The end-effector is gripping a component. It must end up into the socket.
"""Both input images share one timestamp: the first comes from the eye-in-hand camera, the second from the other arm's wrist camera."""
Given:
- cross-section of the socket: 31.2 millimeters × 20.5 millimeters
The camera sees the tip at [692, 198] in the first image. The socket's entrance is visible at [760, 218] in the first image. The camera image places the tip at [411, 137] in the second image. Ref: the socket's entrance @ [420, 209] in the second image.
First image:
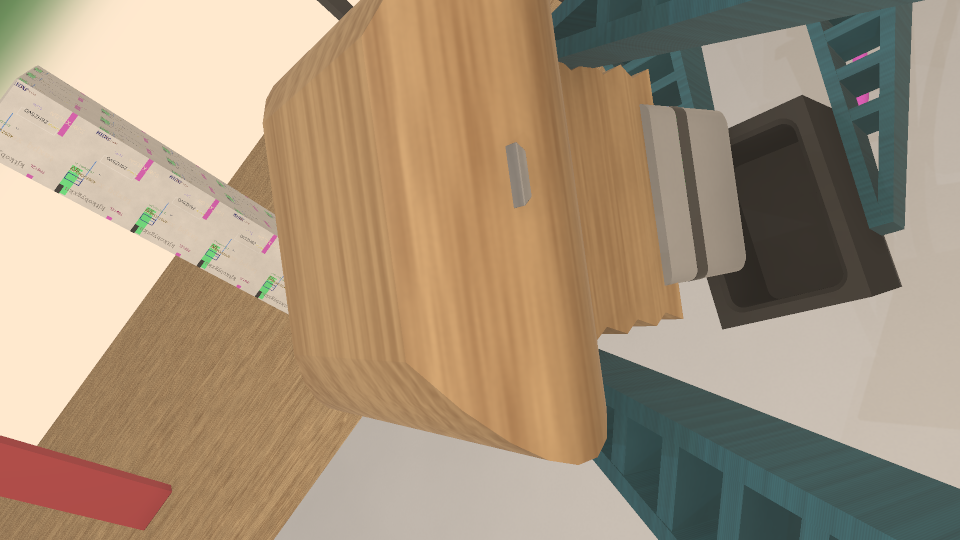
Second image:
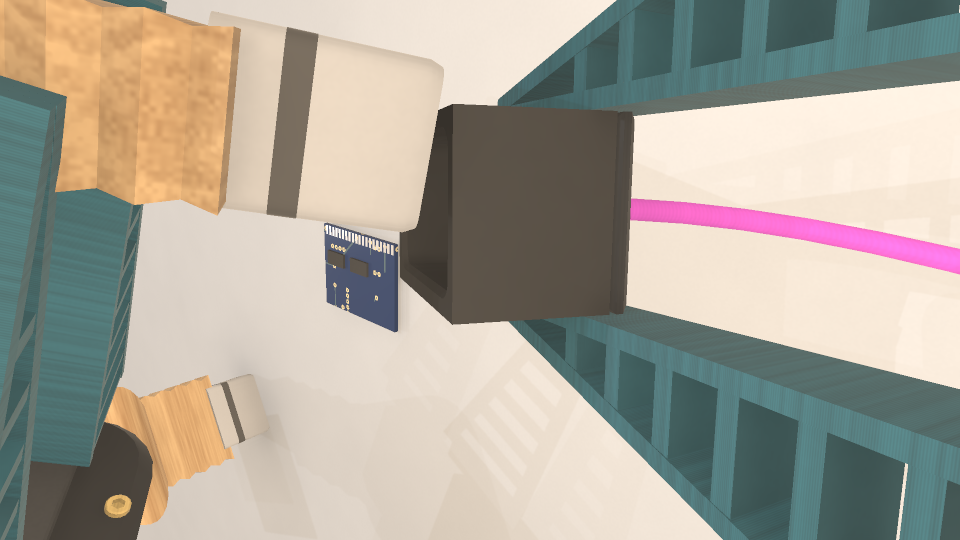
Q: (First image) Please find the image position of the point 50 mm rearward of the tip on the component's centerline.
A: [500, 210]
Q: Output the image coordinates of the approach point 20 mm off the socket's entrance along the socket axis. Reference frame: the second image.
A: [281, 210]
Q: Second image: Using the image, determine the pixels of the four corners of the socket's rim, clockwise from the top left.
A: [401, 144], [446, 132], [445, 295], [402, 262]
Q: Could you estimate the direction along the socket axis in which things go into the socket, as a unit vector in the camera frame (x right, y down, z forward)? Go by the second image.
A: [0.96, -0.03, 0.29]
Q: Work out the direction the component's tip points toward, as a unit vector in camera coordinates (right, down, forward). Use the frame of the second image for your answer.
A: [0.95, 0.11, 0.29]
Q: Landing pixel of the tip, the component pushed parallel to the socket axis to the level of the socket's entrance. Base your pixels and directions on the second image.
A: [432, 137]
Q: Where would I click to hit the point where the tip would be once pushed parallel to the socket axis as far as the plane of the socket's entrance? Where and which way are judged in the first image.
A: [699, 198]
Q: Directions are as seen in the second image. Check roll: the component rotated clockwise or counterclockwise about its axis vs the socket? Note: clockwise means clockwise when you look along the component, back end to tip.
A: Clockwise
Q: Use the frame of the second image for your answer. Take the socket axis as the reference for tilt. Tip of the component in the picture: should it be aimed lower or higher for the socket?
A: higher
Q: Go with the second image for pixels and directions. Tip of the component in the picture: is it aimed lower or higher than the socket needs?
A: lower
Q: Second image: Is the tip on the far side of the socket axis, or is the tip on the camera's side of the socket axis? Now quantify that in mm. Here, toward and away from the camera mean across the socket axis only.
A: Camera's side, 7.8 mm
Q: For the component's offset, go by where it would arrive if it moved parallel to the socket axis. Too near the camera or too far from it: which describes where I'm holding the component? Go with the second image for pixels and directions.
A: Too near the camera.
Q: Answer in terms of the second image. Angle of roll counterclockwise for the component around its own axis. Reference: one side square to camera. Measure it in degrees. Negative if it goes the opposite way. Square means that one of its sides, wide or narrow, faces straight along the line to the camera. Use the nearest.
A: -5
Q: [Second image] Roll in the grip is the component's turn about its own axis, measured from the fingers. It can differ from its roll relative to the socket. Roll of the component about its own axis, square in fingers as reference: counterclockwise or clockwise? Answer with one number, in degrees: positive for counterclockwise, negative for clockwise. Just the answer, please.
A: 13
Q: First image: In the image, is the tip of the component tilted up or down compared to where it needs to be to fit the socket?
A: up
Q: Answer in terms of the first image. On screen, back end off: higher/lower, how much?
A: Lower, 4°
